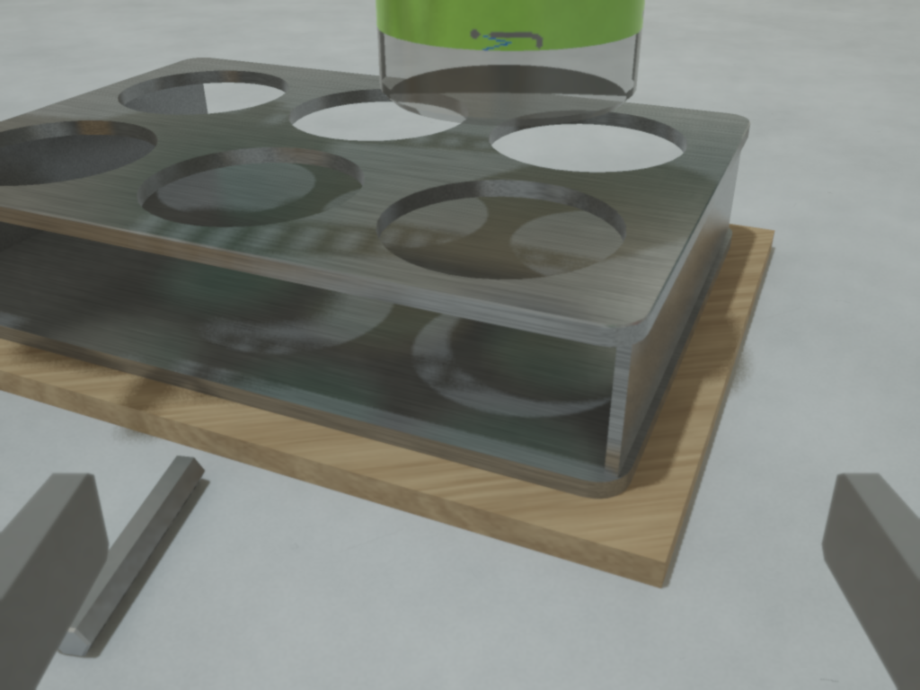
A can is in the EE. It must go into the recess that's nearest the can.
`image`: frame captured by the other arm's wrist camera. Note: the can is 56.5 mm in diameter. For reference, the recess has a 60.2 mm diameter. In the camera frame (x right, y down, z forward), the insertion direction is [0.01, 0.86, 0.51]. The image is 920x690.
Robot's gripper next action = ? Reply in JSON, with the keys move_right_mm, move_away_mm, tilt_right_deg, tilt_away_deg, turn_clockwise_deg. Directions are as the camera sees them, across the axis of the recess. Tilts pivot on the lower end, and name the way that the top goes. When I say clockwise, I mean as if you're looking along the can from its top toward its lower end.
{"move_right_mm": -1.0, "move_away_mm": 0.1, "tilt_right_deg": 0, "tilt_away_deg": 0, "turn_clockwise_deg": 0}
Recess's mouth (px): (500, 223)
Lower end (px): (507, 91)
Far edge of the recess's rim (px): (501, 179)
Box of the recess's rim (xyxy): [376, 179, 625, 279]
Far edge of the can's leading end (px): (507, 64)
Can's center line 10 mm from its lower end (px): (508, 45)
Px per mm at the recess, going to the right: 4.1
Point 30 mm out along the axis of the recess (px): (502, 99)
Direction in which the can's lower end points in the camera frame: [0.00, 0.86, 0.51]
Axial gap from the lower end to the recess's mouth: 31.7 mm
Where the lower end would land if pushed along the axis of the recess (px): (504, 223)
